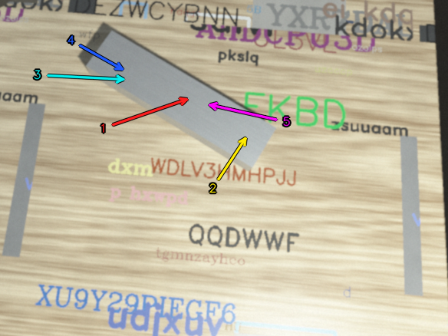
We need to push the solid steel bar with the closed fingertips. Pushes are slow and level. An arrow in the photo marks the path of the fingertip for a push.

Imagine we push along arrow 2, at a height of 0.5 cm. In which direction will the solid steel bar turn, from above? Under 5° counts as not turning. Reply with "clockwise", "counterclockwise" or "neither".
counterclockwise
